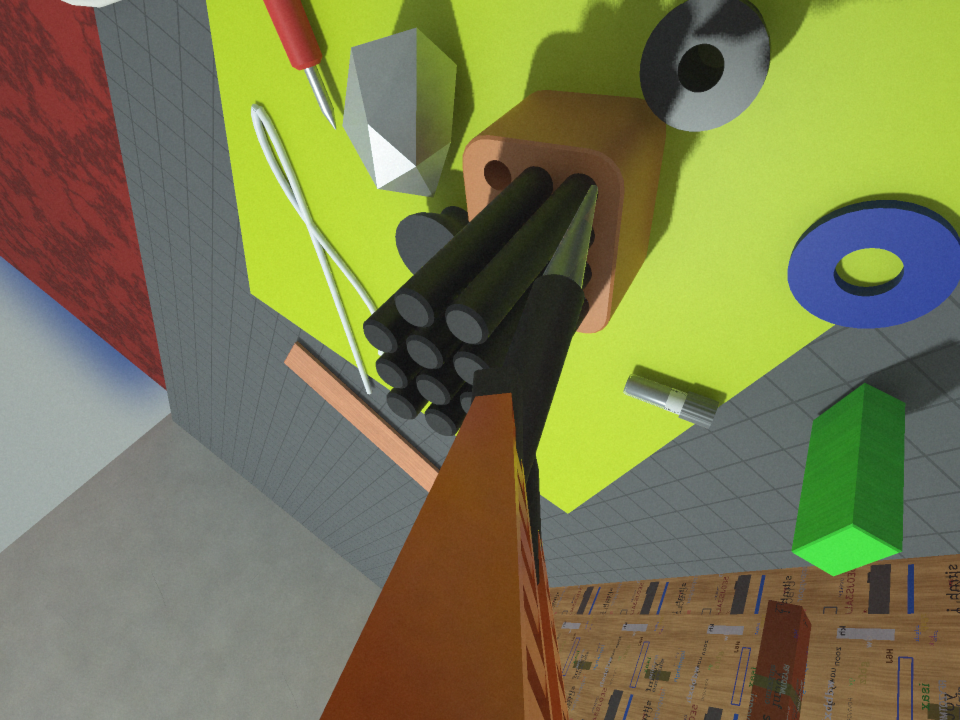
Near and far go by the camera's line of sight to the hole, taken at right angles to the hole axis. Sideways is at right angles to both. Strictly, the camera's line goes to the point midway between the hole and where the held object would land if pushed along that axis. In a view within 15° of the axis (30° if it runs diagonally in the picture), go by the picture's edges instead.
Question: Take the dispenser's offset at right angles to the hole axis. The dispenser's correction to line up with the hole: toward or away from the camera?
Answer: Away
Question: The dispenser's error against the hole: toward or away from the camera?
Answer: Toward
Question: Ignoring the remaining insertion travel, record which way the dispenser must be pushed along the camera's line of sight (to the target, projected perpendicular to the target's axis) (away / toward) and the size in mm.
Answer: Away, 39.3 mm
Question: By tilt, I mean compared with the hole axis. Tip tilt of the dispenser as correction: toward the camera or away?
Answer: As correction, the tip should be tilted 7° away from the camera.
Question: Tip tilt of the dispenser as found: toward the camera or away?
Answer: As found, the tip is tilted 7° toward the camera.
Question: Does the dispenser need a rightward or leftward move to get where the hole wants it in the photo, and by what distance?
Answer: Leftward, 20.9 mm
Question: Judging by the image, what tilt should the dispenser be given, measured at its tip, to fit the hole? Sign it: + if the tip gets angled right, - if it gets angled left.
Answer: 16°
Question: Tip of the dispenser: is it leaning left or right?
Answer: Left.
